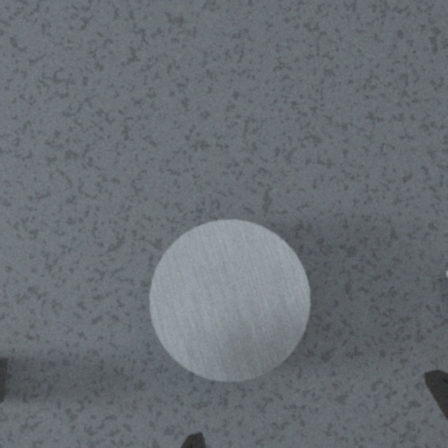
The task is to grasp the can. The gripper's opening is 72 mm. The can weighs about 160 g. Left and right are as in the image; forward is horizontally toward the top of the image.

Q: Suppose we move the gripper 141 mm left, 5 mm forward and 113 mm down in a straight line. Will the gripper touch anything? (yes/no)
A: no
